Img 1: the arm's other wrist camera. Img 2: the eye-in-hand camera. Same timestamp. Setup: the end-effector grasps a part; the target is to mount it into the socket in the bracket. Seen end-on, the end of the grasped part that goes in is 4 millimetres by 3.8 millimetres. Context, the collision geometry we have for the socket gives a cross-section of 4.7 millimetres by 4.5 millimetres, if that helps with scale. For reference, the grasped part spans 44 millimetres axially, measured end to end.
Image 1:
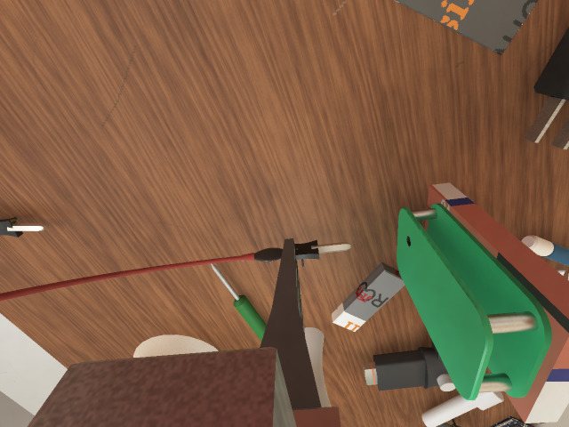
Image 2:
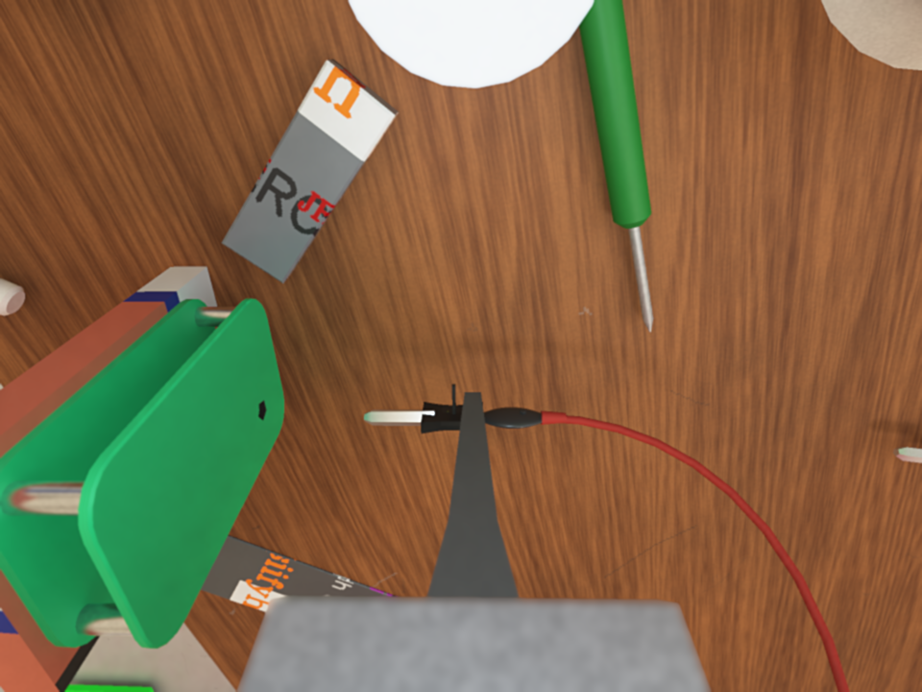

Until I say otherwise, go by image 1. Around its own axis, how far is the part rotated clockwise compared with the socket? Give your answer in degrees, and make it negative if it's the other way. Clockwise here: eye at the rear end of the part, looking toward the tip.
5

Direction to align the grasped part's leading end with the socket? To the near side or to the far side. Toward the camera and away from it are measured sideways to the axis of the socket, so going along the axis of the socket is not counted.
Far side

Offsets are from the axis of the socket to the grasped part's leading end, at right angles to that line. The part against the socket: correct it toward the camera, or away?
away
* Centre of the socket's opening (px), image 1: x=408, y=241
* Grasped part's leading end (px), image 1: x=350, y=245
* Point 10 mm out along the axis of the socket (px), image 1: x=385, y=243
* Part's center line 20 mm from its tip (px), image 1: x=306, y=250
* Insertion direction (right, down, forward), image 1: [0.99, -0.12, -0.09]
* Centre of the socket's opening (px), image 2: x=262, y=410
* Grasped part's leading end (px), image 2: x=364, y=417
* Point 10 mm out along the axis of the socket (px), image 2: x=301, y=410
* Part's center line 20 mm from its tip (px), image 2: x=444, y=417
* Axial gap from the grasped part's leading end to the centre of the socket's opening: 25.9 mm
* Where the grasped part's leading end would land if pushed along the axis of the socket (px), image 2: x=262, y=416
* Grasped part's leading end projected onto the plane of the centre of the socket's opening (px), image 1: x=409, y=239
